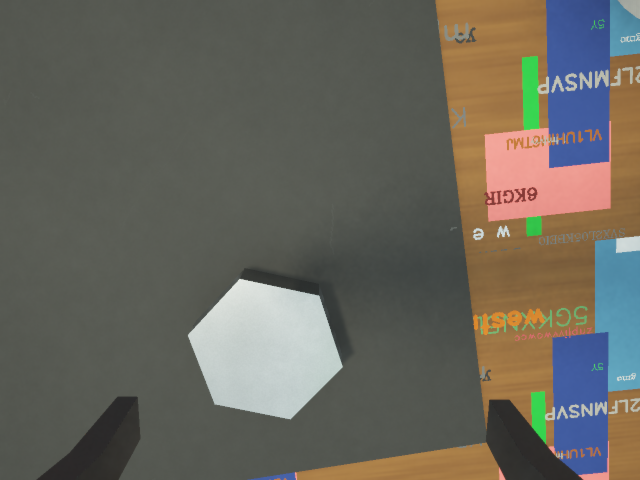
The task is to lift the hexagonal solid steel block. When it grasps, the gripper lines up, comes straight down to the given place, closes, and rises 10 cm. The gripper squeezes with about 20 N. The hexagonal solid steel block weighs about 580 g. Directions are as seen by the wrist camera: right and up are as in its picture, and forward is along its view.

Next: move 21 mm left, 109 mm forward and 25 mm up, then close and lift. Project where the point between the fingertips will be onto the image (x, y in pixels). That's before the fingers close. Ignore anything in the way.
[271, 290]

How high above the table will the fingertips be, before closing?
28 mm

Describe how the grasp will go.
The fingers miss it, and close on air.

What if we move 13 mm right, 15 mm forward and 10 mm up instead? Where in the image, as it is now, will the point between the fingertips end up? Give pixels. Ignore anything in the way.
[357, 370]

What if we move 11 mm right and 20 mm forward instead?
[349, 398]
